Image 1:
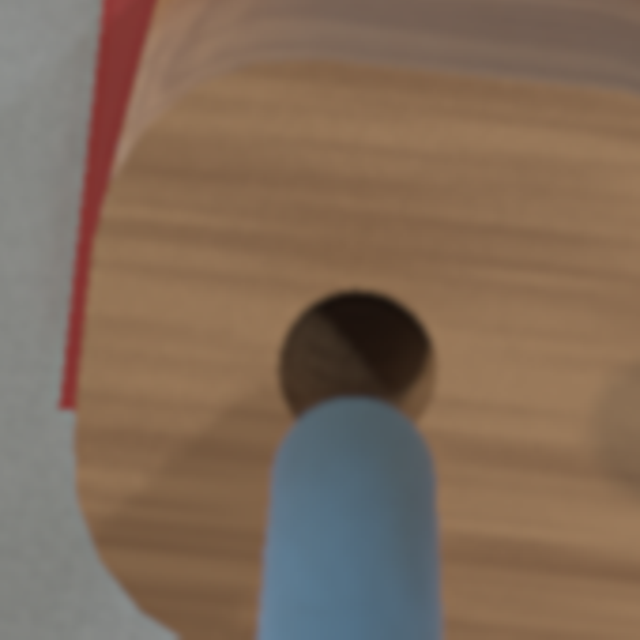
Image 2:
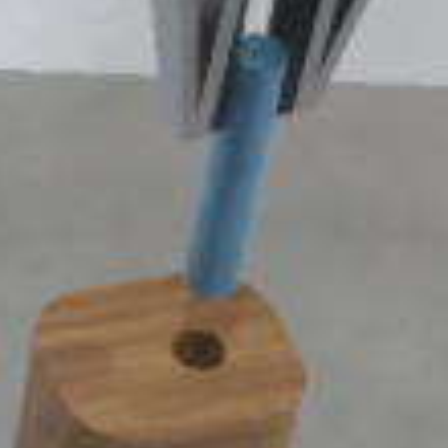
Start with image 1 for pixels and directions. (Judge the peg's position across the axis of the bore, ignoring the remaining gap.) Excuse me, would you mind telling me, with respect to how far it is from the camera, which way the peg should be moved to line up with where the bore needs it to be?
Nearer the camera
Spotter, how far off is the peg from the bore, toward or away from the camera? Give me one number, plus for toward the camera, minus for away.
-1 mm
